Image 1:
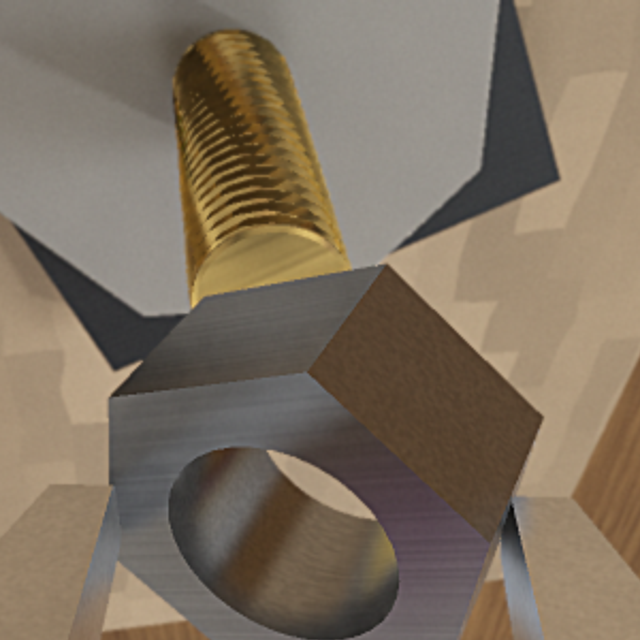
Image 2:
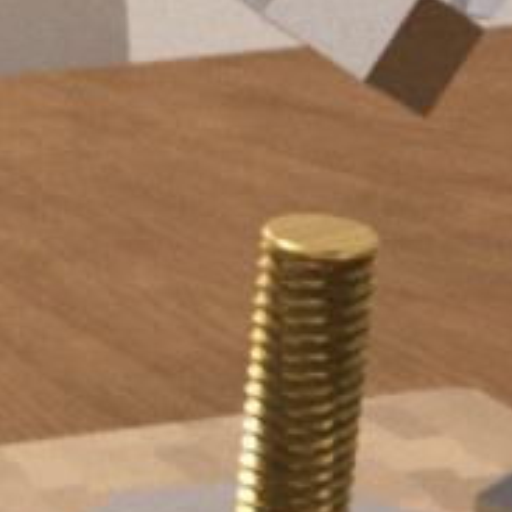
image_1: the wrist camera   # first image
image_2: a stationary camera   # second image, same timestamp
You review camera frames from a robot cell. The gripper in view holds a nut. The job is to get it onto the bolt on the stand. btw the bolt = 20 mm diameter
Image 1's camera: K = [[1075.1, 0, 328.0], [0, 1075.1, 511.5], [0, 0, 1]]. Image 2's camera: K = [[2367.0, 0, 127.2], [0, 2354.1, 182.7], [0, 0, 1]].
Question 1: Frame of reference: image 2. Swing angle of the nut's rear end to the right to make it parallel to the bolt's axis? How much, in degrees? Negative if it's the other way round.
-27
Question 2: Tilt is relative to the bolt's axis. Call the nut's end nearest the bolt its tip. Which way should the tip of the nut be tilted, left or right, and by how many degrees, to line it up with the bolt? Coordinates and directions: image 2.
Right, 27 degrees
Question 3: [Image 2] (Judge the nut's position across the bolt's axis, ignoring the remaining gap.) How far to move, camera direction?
6.2 mm away from the camera.
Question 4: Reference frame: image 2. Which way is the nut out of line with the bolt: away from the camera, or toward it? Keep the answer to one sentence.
It is out of line toward the camera.
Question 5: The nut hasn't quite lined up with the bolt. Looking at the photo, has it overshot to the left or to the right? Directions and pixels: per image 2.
It has overshot to the left.
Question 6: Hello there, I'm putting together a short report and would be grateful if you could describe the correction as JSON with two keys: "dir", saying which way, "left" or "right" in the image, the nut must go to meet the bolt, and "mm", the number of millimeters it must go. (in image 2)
{"dir": "right", "mm": 2.0}
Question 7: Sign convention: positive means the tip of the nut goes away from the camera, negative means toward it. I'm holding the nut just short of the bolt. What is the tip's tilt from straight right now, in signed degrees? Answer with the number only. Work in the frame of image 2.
-13
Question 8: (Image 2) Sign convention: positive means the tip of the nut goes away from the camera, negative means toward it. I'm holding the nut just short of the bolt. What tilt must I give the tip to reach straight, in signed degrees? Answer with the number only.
13
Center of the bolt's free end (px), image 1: (274, 302)
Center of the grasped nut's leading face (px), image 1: (354, 432)
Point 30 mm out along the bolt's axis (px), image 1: (306, 466)
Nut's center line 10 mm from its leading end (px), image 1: (313, 498)
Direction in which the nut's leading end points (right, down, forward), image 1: [0.38, -0.62, 0.69]
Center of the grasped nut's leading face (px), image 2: (327, 56)
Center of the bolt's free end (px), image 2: (322, 232)
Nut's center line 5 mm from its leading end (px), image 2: (345, 30)
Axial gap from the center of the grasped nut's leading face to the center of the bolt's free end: 31.6 mm
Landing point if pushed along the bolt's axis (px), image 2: (308, 243)
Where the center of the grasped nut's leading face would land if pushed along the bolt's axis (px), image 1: (311, 263)
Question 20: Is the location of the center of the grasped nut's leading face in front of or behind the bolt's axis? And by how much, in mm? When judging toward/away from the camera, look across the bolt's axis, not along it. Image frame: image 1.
4.0 mm in front
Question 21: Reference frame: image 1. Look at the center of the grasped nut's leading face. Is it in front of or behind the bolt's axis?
In front
